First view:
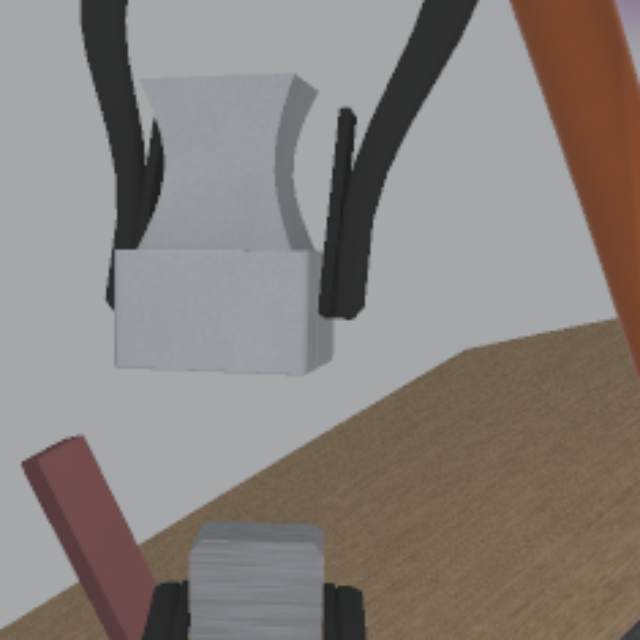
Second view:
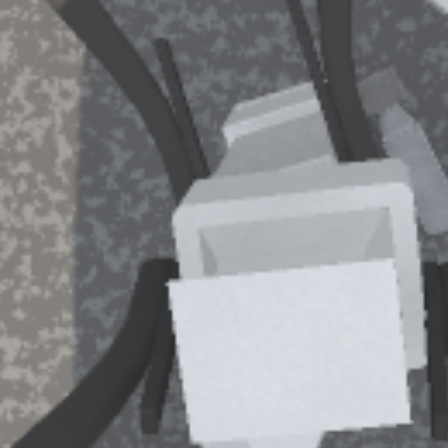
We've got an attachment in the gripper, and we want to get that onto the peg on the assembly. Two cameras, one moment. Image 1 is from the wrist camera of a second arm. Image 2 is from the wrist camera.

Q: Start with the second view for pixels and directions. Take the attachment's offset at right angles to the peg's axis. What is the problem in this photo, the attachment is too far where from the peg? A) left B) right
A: B
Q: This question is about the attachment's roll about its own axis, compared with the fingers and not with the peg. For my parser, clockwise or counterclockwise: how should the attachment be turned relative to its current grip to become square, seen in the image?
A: clockwise
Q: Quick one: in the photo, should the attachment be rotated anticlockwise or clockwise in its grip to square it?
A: It should be rotated clockwise in its grip.
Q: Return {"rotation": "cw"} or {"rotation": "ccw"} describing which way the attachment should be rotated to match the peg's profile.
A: {"rotation": "ccw"}
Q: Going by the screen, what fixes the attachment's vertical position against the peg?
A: Bring it lower
